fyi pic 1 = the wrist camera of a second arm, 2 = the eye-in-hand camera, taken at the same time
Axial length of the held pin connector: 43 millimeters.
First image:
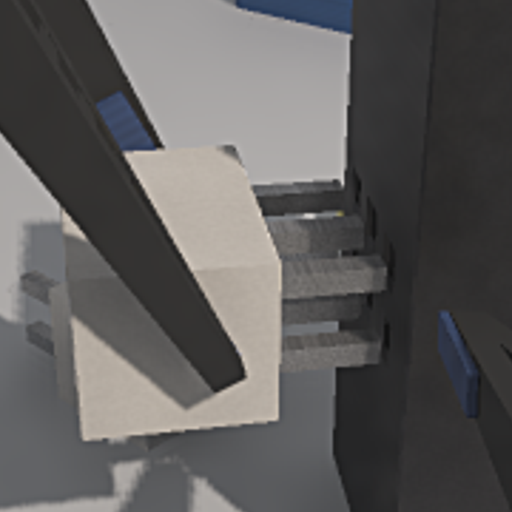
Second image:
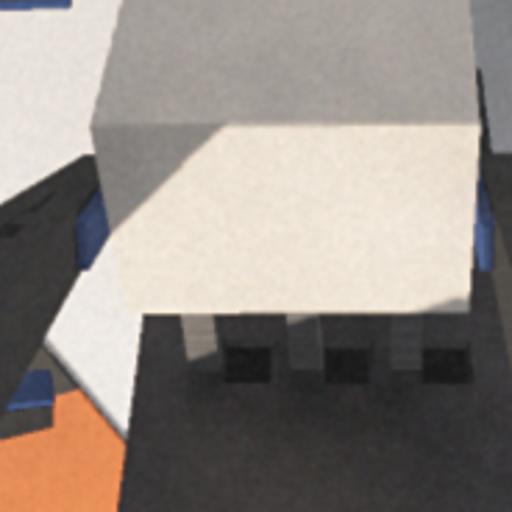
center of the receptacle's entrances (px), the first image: (369, 261)
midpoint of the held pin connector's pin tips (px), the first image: (358, 267)
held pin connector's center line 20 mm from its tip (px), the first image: (224, 278)
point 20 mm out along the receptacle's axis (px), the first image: (238, 268)
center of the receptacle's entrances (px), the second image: (346, 323)
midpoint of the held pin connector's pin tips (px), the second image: (308, 319)
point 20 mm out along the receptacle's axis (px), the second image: (351, 210)
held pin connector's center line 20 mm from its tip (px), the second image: (300, 203)
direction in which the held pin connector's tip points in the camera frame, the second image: [0.00, 0.73, 0.69]
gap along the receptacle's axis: 3 mm
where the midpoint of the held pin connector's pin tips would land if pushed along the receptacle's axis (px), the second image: (307, 333)
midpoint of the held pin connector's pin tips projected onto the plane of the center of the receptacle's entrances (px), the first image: (376, 266)
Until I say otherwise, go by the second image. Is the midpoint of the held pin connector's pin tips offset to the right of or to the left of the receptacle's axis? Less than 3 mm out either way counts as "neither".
left
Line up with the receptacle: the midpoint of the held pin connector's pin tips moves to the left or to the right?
right
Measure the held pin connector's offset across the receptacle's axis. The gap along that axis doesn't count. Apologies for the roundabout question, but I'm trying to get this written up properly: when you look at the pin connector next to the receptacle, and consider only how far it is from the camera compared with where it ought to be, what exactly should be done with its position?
Move it farther from the camera
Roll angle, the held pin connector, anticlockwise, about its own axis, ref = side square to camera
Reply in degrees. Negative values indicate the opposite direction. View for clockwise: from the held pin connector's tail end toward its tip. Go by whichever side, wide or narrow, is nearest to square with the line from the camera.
-5
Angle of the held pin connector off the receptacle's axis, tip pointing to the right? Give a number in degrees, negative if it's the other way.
3
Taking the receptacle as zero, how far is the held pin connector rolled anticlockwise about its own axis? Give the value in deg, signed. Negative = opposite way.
-2
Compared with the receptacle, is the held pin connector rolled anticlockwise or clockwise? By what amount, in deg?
clockwise, 2°
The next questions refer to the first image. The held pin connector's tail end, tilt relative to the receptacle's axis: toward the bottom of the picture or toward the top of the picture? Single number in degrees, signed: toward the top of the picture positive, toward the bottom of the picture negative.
-1
